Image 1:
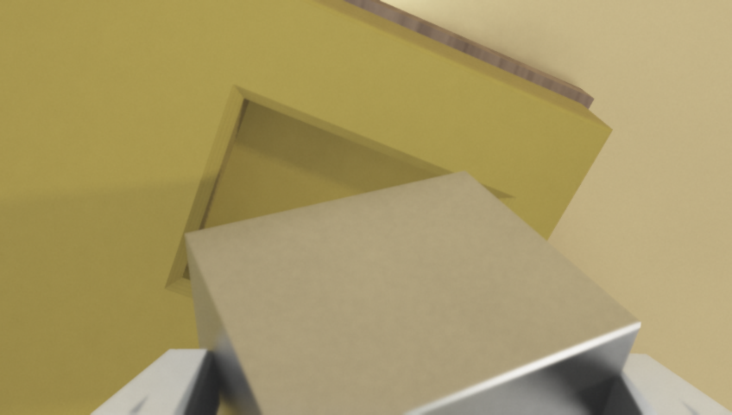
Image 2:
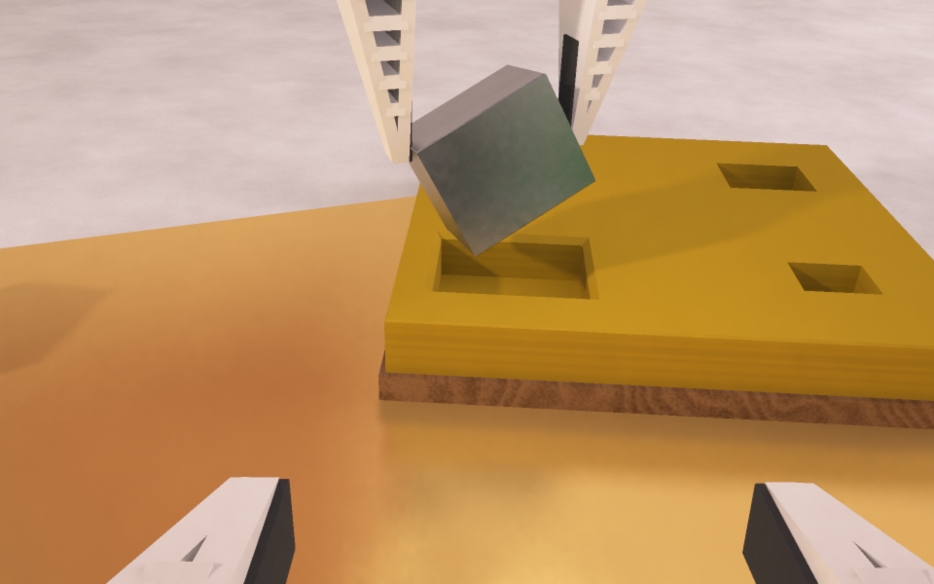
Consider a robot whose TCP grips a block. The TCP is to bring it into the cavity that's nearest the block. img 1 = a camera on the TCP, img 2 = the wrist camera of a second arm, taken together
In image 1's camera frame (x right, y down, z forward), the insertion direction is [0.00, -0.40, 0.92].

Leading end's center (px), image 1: (333, 284)
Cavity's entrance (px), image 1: (334, 244)
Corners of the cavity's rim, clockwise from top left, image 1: (241, 101), (499, 203), (412, 364), (178, 283)
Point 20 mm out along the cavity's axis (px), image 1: (328, 311)
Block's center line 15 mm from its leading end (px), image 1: (385, 361)
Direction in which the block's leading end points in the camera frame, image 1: [-0.45, -0.52, 0.73]
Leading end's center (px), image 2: (518, 206)
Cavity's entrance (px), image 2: (511, 262)
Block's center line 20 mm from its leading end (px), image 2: (485, 144)
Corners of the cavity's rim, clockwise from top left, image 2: (441, 233), (582, 239), (591, 295), (431, 287)
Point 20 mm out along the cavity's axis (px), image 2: (515, 199)
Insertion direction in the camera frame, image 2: [-0.03, 0.87, 0.50]
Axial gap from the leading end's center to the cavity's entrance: 19.4 mm
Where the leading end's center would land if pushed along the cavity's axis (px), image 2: (514, 268)
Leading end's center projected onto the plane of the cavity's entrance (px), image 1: (339, 223)
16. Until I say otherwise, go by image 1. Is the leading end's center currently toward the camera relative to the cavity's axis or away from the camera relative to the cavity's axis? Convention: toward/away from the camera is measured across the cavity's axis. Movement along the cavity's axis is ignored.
Toward
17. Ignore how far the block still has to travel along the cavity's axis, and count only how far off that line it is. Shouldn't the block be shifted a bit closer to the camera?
No
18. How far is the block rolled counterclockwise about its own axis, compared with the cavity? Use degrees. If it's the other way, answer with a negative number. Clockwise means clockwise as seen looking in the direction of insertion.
21.9
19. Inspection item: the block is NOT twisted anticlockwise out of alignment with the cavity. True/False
False
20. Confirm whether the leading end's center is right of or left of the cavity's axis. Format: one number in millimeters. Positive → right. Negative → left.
0.5
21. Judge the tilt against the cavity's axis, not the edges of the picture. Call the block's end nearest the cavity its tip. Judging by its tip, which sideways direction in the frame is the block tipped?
Left
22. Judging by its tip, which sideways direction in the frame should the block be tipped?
Right
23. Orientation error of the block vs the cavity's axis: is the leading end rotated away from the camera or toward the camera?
Toward
